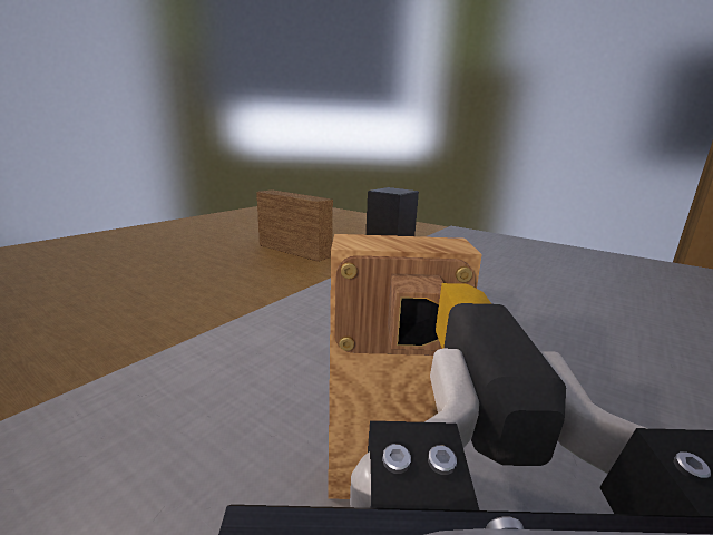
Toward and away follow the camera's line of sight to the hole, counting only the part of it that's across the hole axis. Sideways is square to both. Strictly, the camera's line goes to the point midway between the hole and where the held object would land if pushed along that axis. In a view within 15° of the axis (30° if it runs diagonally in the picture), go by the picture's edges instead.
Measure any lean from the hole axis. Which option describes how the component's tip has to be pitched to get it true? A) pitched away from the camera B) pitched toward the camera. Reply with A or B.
A
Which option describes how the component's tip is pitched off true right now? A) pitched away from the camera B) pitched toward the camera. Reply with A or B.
B
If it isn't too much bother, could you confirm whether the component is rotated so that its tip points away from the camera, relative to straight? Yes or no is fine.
No
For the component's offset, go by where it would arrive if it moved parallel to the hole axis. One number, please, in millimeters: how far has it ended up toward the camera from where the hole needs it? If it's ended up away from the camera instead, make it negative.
+2.3 mm
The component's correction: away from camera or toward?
Away from the camera.
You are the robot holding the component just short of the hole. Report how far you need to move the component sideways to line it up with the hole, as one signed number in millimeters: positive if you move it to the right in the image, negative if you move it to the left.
-15.2 mm
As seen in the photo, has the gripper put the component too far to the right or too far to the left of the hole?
It has put it too far to the right.
